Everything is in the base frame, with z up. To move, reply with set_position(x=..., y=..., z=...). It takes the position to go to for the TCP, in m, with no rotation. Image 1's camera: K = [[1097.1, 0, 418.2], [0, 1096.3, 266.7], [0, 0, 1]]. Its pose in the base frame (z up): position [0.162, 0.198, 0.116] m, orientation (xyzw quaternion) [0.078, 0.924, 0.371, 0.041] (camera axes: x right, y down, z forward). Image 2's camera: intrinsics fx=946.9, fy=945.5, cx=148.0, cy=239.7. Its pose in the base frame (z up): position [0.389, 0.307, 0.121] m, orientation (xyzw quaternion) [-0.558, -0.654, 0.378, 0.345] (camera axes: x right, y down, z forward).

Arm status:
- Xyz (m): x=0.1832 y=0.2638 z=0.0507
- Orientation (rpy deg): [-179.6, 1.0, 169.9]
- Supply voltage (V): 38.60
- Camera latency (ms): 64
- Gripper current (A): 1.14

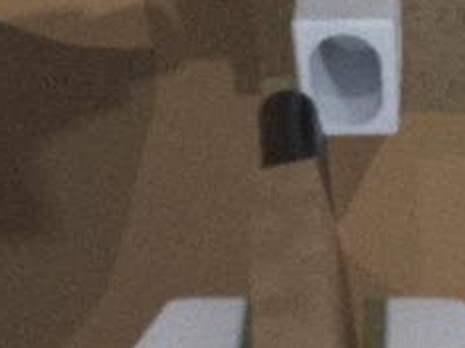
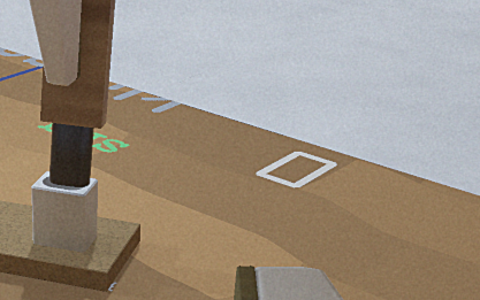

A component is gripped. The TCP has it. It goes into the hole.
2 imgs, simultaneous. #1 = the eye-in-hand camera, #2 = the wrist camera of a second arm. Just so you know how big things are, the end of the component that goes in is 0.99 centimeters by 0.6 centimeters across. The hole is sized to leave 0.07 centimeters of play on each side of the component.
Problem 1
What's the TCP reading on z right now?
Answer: 0.0507
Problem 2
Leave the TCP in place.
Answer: set_position(x=0.1832, y=0.2638, z=0.0507)
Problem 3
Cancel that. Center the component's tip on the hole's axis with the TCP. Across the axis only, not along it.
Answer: set_position(x=0.1771, y=0.2613, z=0.0507)
